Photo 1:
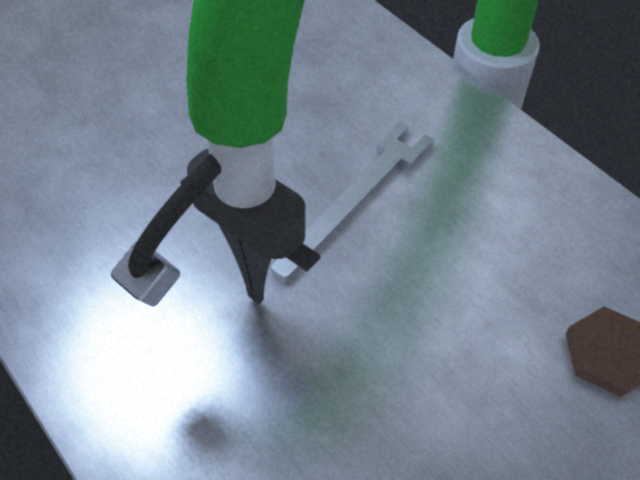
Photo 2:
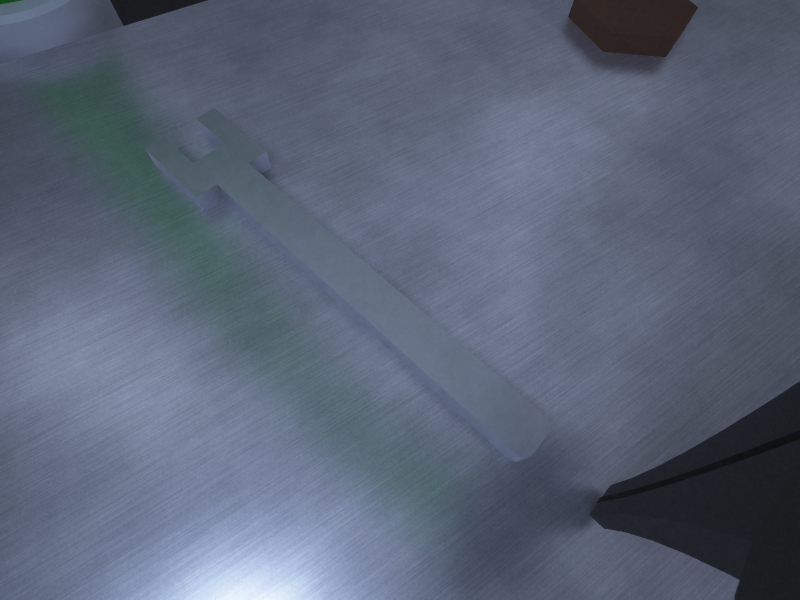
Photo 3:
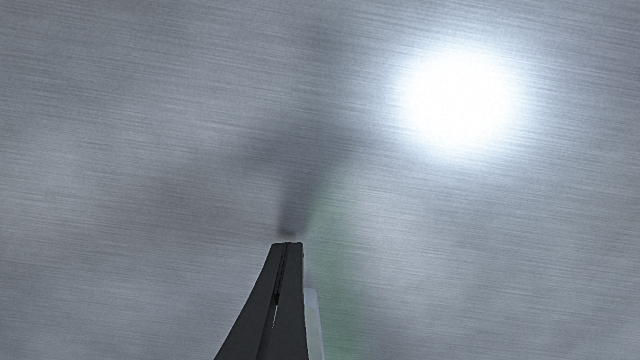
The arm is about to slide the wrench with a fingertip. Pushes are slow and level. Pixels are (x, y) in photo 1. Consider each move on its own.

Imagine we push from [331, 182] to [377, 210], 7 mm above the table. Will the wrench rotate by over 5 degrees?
Yes.

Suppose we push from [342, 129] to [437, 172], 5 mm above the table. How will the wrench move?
It slides, and turns clockwise by about 30° (seen from above).

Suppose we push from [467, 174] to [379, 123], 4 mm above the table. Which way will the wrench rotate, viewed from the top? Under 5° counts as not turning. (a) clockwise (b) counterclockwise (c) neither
b
